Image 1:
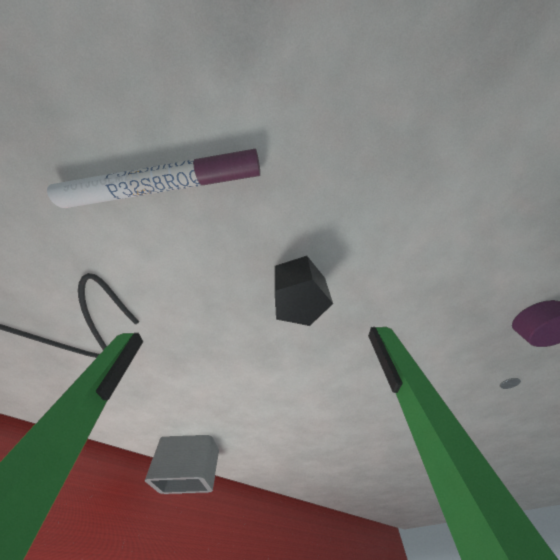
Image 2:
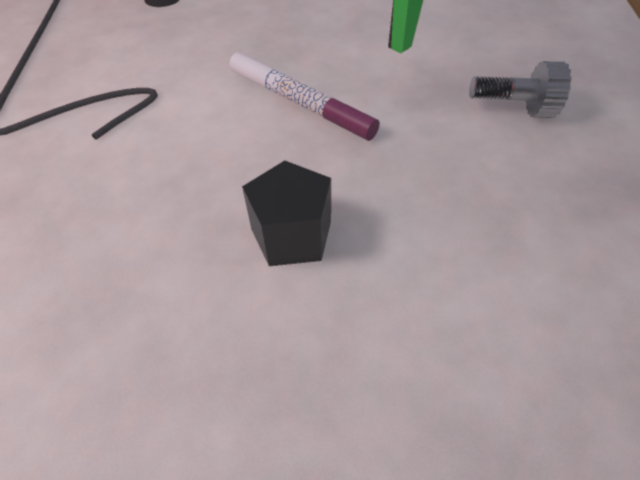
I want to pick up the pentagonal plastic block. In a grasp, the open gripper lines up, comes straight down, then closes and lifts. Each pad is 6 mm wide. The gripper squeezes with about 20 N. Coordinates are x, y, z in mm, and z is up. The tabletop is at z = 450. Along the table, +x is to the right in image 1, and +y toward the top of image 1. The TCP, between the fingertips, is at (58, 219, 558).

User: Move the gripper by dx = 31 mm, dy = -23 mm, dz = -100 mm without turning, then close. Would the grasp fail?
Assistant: Yes.

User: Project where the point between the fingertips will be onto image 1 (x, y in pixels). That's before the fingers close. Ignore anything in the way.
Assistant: (302, 261)

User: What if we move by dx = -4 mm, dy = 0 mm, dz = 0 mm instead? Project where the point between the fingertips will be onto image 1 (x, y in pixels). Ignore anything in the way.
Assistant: (247, 333)

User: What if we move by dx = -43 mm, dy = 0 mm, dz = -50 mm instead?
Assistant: (190, 270)

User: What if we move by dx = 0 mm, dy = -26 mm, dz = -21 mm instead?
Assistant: (261, 336)

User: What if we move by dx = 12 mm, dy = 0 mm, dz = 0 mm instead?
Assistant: (283, 332)
